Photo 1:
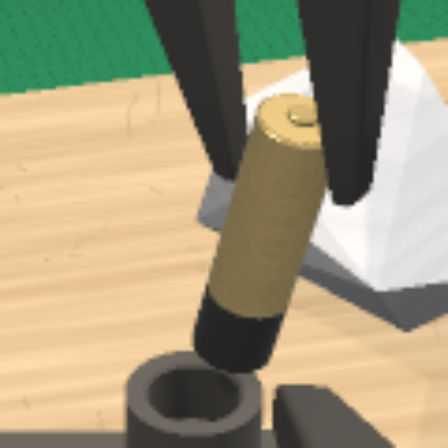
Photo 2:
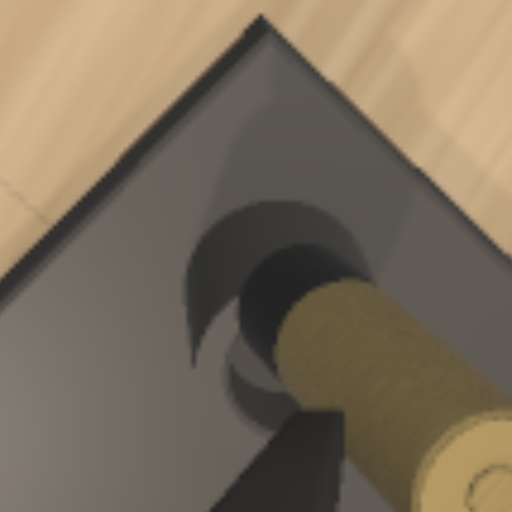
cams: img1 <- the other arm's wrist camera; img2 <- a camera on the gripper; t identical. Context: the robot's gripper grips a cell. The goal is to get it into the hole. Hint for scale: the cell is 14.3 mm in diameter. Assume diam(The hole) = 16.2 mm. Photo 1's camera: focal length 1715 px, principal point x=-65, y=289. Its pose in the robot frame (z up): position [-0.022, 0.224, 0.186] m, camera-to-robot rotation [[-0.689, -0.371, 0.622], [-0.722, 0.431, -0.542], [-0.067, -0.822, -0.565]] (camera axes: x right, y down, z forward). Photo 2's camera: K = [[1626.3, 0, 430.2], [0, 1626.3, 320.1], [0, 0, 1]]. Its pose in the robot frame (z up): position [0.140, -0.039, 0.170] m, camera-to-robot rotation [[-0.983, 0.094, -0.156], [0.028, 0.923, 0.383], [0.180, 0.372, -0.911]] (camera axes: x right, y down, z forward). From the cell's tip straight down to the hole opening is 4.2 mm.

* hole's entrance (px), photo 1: x=193, y=391
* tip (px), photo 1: x=231, y=346
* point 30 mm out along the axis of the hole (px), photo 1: x=197, y=247
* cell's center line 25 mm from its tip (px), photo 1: x=264, y=239
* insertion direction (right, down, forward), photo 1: [0.07, 0.82, 0.56]
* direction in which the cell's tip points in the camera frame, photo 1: [-0.10, 0.73, 0.67]
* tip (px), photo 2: x=299, y=305
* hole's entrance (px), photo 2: x=300, y=373
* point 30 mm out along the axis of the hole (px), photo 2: x=332, y=497
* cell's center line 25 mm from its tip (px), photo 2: x=382, y=385
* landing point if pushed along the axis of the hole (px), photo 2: x=295, y=291
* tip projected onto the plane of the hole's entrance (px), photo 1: x=230, y=365
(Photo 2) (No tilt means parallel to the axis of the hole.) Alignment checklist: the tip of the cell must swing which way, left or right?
right
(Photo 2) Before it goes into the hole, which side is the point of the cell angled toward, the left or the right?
It's angled toward the left.
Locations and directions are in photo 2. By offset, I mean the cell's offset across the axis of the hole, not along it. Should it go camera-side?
No.
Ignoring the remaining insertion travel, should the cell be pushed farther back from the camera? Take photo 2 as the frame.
Yes.
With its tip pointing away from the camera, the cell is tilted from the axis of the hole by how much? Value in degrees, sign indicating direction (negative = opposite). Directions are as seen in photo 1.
7
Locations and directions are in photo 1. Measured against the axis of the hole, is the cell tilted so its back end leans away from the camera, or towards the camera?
towards
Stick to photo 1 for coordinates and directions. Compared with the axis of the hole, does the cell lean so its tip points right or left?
left
